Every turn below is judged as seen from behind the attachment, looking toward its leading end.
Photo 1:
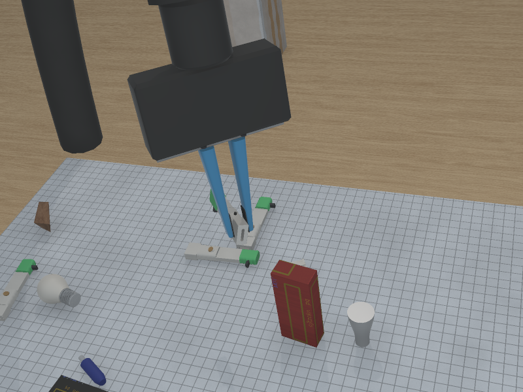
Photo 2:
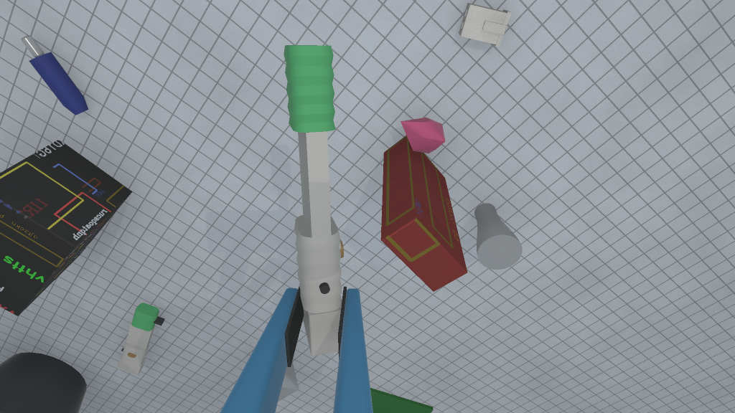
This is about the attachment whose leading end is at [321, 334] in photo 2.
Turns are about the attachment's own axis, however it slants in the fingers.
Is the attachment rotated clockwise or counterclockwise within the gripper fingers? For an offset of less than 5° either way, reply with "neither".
Counterclockwise
